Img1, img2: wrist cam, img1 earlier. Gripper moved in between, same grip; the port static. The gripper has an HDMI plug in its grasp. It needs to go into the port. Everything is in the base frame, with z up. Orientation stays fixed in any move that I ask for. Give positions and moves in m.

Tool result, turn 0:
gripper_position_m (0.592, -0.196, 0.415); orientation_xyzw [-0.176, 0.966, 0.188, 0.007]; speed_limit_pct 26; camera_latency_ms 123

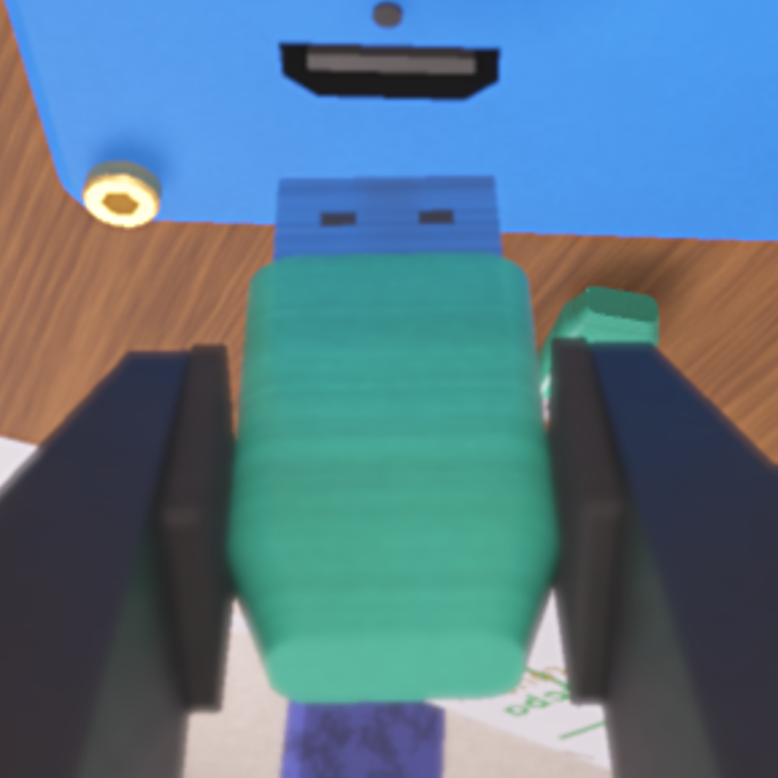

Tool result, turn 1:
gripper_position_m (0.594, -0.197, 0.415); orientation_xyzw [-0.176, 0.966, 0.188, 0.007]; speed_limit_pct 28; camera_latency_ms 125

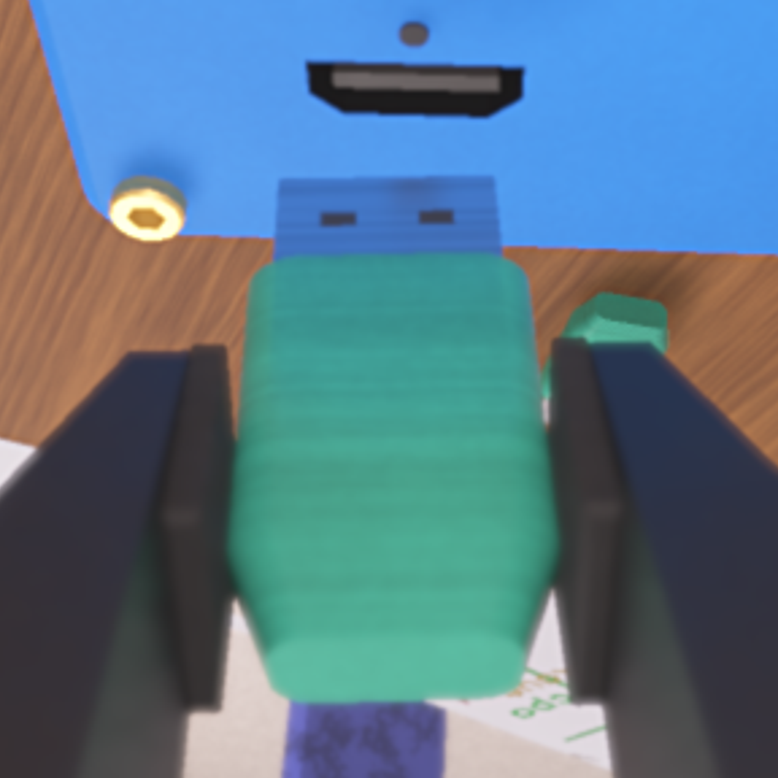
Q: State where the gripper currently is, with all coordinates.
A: (0.594, -0.197, 0.415)
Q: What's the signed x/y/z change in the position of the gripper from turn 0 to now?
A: (0.002, -0.001, 0.000)
